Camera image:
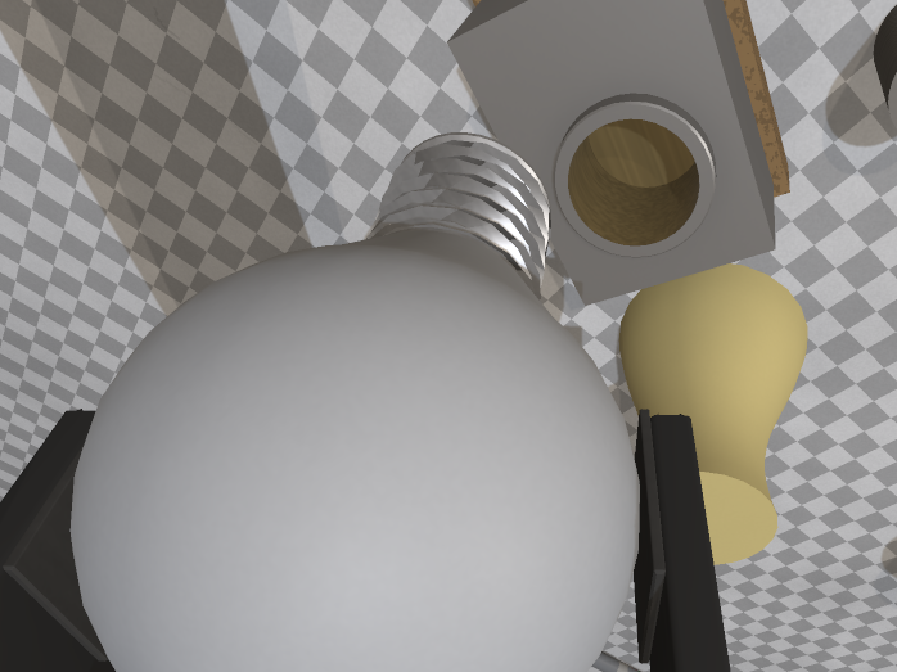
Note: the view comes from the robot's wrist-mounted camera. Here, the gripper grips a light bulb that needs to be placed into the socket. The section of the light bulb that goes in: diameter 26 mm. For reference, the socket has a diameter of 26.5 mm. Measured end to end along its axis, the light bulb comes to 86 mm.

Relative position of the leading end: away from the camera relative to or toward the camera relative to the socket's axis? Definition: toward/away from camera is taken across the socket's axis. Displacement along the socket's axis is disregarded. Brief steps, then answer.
Leading end at [473, 207], socket at [632, 186]
Gap along the axis ≈ 34.7 mm
Pushed straight in, it lands at [520, 116]
Its miss has a component of 20.5 px toward the camera
Scale that way ≈ 4.94 px/mm
Offset = 20.5 / 4.94 = 4.1 mm
So: toward
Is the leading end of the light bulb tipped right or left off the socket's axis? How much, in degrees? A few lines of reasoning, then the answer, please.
Leading end at [473, 207]
50 mm back along its center line: [402, 450]
If it were straight, that would be at [357, 431]
The difference has a component of 47.8 px right
At about 9.06 px/mm, that's 47.8 / 9.06 = 5.3 mm
Its tail end leans asin(5.3 / 50) = 6° that way, so its leading end points left
So: 6 degrees left
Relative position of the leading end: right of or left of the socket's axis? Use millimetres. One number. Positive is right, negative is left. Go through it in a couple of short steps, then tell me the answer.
Leading end at [473, 207], socket at [632, 186]
Gap along the axis ≈ 34.7 mm
Pushed straight in, it lands at [520, 116]
Its miss has a component of 129.4 px left
Scale that way ≈ 5.17 px/mm
Offset = 129.4 / 5.17 = 25.0 mm
So: -25.0
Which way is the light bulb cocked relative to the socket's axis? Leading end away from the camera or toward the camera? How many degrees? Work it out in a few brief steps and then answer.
Leading end at [473, 207]
50 mm back along its center line: [402, 450]
If it were straight, that would be at [357, 431]
The difference has a component of 5.0 px away from the camera
At about 5.44 px/mm, that's 5.0 / 5.44 = 0.9 mm
Its tail end leans asin(0.9 / 50) = 1° that way, so its leading end points toward the camera
So: 1 degree toward
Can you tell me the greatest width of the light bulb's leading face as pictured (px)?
154
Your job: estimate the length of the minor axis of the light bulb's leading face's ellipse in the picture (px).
127
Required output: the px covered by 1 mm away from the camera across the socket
4.8
